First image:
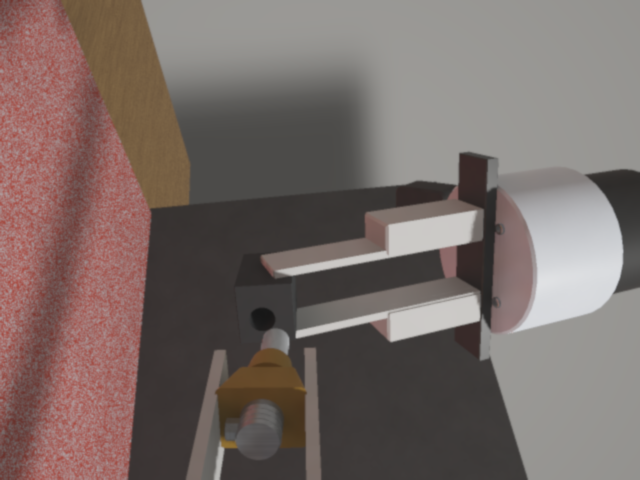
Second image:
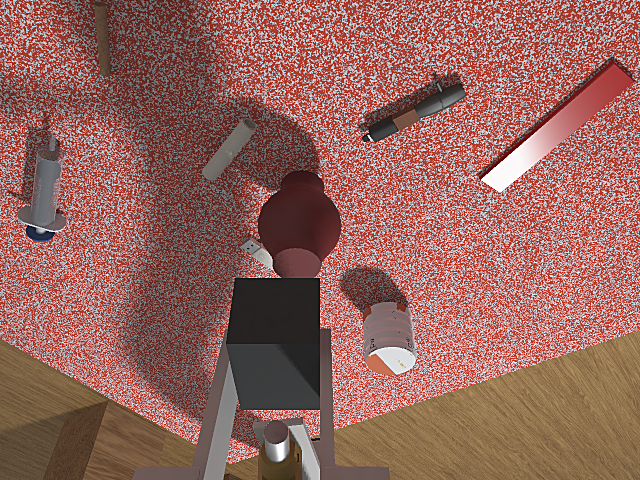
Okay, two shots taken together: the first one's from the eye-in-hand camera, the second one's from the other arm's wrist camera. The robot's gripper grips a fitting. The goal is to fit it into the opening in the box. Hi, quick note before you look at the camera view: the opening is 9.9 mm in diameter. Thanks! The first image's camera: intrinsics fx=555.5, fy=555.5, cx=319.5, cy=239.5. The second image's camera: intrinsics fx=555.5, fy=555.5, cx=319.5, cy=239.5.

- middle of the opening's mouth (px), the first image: [262, 319]
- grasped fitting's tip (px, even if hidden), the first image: [276, 340]
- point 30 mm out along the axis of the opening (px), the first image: [256, 360]
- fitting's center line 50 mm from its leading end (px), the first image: [258, 435]
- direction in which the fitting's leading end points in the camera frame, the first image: [0.01, -0.29, 0.96]
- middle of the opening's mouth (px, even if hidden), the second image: [289, 374]
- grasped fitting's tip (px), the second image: [276, 432]
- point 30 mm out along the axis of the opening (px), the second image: [292, 417]
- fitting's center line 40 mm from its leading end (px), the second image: [279, 472]
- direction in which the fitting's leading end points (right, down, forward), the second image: [0.02, -0.66, -0.75]
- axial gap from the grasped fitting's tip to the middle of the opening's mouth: 26.7 mm
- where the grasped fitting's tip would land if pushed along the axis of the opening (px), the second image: [271, 394]
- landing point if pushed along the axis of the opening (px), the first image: [279, 305]
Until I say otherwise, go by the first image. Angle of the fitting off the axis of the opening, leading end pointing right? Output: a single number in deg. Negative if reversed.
2
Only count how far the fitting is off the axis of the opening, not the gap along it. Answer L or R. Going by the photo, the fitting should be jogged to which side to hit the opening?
L
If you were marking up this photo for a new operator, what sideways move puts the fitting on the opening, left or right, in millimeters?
Left, 5.6 mm
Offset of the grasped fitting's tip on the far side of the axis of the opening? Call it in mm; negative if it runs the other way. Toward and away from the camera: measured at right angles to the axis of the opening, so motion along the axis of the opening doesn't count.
-6.5
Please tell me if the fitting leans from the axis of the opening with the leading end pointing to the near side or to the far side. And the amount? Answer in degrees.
far side, 1 deg
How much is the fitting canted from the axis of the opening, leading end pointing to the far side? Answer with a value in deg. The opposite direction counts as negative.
1
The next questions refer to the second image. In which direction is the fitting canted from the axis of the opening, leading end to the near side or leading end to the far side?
near side
